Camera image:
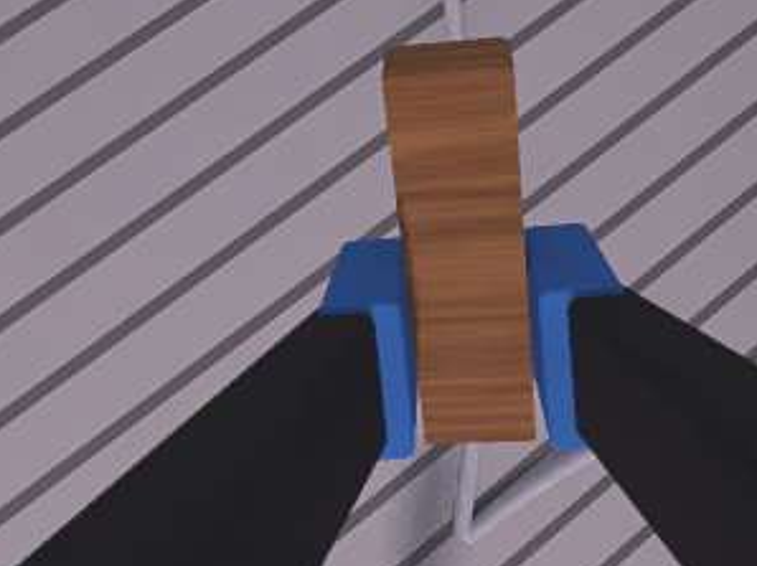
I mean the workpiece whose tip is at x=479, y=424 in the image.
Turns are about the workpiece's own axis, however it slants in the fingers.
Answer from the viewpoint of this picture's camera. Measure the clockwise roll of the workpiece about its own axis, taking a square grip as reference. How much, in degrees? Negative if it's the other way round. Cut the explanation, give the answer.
+2
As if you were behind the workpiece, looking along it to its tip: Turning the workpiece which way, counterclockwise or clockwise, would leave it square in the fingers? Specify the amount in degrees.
2° counterclockwise
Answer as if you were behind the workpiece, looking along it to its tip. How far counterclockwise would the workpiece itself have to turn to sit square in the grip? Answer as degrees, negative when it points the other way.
+2
